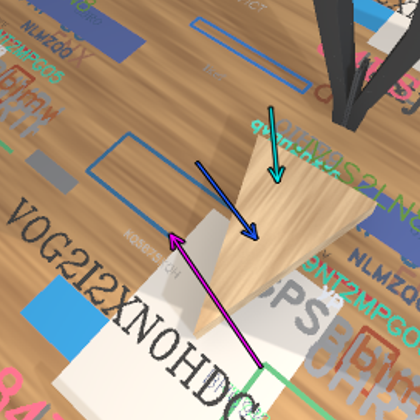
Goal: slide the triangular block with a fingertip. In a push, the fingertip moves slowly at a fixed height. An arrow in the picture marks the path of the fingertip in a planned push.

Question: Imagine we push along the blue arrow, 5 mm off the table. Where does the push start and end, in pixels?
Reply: From (197, 162) to (255, 238)

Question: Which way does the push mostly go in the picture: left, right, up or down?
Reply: down

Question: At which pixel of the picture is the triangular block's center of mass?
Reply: (279, 222)

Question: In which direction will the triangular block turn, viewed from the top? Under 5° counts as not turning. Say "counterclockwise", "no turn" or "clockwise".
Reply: counterclockwise
